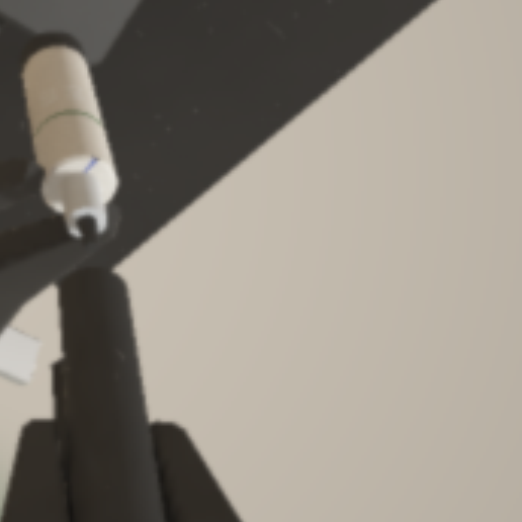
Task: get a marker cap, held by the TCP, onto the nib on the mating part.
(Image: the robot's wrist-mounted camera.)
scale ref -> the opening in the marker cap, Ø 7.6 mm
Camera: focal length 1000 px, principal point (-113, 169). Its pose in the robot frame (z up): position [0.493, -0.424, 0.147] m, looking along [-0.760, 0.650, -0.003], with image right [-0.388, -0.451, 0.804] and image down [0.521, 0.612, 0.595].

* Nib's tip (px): (92, 247)
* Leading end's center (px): (92, 292)
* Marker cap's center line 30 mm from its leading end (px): (111, 458)
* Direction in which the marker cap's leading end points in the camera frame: [0.09, -0.57, 0.82]
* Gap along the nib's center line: 9 mm
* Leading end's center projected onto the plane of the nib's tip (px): (84, 251)
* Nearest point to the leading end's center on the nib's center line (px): (100, 288)
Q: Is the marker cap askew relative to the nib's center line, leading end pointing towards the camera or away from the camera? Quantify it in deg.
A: Away, 3 deg
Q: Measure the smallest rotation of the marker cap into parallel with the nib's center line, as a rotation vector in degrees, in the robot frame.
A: [-1, -4, 0]
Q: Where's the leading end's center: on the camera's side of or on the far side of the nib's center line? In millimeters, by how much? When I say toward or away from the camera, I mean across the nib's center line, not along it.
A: Far side, 1 mm
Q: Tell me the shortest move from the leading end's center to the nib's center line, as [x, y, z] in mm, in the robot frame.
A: [-0.4, -1.2, 0.5]
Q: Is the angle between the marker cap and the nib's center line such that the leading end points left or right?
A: Right
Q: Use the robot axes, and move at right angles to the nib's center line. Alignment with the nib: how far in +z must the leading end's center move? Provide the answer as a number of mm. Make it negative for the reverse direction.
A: 0
